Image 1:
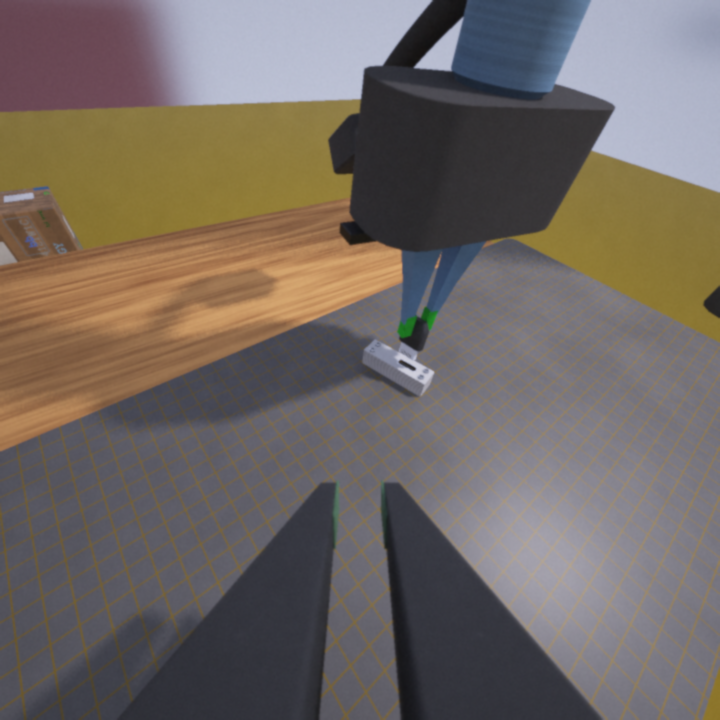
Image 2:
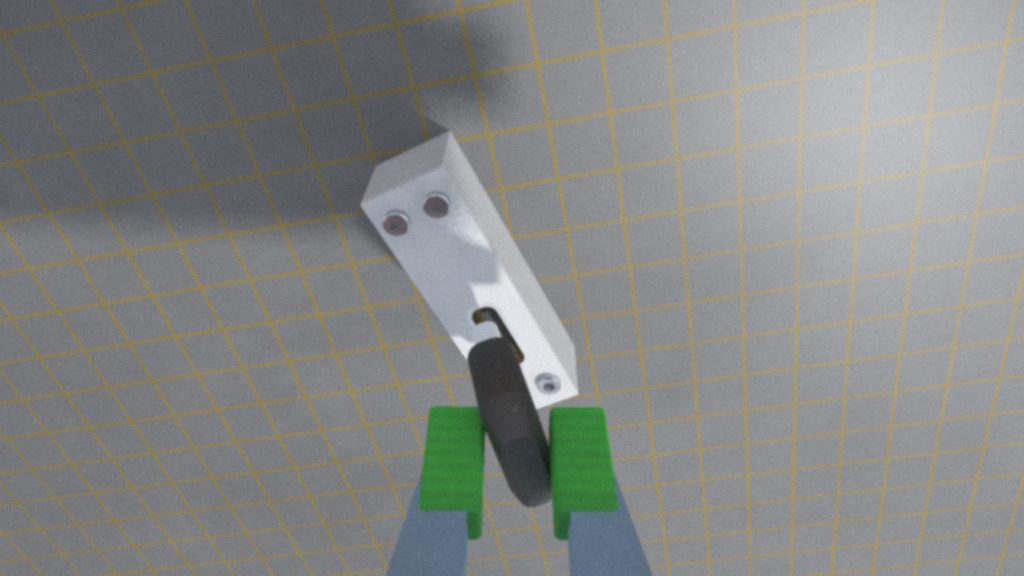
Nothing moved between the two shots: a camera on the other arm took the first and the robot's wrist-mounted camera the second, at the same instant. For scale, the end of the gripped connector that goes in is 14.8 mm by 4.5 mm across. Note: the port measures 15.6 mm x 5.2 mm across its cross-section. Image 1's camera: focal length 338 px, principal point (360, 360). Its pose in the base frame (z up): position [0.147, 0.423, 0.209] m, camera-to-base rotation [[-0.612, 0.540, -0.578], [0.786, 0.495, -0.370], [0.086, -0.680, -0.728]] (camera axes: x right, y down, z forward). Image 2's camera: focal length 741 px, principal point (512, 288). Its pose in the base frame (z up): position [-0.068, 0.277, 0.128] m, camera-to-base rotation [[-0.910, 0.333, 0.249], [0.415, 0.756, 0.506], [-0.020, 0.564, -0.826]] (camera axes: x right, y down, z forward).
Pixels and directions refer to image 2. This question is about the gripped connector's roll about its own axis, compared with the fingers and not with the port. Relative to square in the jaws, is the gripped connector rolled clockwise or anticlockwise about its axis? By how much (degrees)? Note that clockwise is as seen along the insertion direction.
anticlockwise, 18°
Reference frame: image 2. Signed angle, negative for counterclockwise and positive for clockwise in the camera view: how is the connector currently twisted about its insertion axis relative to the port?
10°
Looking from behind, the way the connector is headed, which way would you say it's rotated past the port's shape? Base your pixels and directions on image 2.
Clockwise.
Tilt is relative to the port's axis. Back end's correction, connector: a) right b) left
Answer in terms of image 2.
b
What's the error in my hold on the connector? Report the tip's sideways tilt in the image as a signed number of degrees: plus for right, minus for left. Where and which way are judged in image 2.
-11°
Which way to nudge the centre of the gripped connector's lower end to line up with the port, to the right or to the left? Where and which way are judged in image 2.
right
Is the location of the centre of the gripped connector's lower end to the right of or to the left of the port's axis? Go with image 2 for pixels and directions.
left
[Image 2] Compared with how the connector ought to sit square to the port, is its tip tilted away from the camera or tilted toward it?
Away from the camera
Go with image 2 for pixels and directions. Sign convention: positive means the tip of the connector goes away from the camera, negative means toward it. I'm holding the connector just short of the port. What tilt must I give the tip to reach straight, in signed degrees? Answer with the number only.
-8
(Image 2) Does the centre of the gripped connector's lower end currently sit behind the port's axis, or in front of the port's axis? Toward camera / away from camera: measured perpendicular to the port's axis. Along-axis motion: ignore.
in front
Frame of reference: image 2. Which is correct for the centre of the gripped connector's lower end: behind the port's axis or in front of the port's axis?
in front
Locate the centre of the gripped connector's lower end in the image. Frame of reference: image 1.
(406, 355)
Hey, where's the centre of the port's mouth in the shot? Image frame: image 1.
(407, 365)
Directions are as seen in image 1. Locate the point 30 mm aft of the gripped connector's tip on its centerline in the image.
(418, 321)
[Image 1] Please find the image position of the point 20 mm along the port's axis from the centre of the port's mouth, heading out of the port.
(412, 347)
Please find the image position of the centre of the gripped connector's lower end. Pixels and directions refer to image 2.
(494, 355)
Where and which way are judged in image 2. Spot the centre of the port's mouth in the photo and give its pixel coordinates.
(498, 337)
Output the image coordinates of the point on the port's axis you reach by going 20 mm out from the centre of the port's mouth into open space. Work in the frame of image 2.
(494, 410)
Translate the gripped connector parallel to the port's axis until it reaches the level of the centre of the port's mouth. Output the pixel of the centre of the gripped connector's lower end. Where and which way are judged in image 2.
(496, 325)
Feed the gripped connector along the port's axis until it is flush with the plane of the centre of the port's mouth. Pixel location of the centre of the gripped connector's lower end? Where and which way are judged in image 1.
(404, 363)
